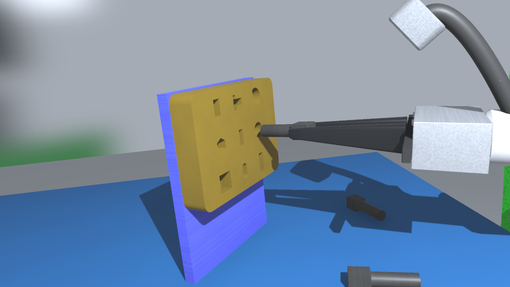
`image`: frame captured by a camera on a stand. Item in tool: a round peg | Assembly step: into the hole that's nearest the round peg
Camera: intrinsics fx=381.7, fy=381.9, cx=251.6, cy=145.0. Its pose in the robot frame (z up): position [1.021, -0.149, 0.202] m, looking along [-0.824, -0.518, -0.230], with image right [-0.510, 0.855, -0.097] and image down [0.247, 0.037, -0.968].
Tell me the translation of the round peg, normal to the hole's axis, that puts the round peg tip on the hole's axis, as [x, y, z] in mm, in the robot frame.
[-1.8, 0.0, 0.4]
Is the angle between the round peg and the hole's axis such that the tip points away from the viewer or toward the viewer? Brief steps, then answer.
If it were straight, the round peg would be seen about 61° from end-on
It's seen about 51° from end-on
Its rear end leans 61 - 51 = 10° toward the viewer, so its tip points away from the viewer
Final answer: away
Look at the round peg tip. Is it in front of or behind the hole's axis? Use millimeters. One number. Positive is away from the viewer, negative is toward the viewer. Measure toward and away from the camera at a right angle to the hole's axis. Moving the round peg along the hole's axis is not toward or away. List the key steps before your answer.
Tip at [264, 130], hole at [258, 129]
Gap along the axis ≈ 7.5 mm
Pushed straight in, it lands at [257, 130]
Its miss has a component of 0.8 px toward the viewer
Scale that way ≈ 0.49 px/mm
Offset = 0.8 / 0.49 = 1.6 mm
Final answer: -1.6
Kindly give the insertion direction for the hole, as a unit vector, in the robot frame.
[0.00, -1.00, 0.00]
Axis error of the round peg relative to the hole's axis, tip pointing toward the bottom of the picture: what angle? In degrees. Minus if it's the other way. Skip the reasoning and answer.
1
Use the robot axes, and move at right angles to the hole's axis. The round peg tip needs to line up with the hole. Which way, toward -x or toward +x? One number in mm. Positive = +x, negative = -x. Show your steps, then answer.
Move toward the bottom of the picture ≈ -0.8 mm, along [0.22, 0.00, -0.97]
Move away from the viewer ≈ 1.7 mm, along [-0.97, 0.00, -0.22]
x: -0.8 × 0.22 + 1.7 × -0.97 = -1.8 mm
Final answer: -1.8
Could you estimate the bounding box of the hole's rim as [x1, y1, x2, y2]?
[254, 122, 262, 137]
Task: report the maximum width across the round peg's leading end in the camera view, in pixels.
12
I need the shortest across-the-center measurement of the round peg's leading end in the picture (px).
8
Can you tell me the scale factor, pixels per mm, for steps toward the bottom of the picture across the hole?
1.0
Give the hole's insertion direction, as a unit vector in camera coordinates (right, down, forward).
[-0.85, -0.04, 0.52]
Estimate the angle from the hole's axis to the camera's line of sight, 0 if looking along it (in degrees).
60
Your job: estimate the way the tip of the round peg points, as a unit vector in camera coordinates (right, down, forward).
[-0.76, -0.02, 0.65]
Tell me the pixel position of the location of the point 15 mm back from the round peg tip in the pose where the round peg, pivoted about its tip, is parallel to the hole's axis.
[277, 130]
